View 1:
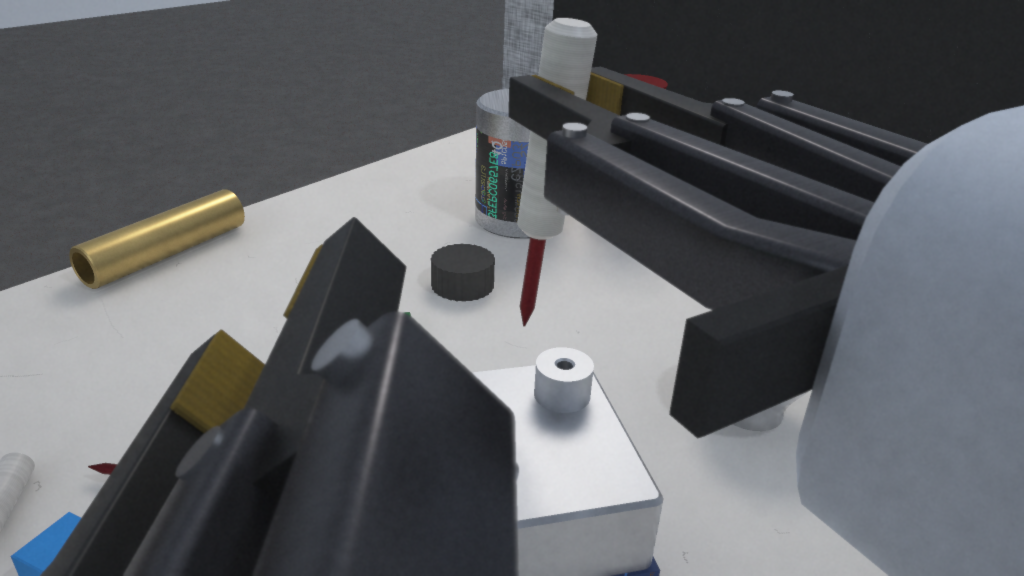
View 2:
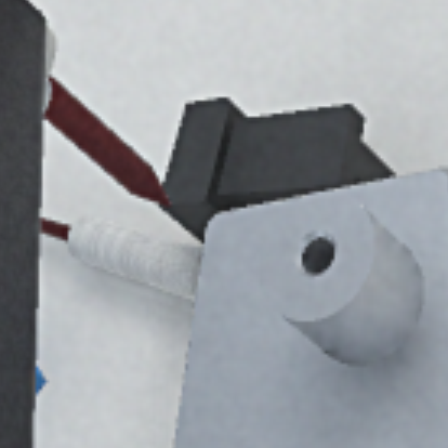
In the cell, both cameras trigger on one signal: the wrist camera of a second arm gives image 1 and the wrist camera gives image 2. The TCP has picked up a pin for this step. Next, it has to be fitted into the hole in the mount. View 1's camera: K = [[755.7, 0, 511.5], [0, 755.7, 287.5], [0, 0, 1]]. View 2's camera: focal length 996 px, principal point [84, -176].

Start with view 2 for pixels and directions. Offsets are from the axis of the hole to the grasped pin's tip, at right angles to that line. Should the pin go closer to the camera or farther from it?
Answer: Closer
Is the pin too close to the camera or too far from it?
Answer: Too far
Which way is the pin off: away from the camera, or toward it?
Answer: away
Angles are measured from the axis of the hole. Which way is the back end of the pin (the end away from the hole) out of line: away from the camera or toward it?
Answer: Toward it
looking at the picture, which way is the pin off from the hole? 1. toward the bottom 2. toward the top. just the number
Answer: 1
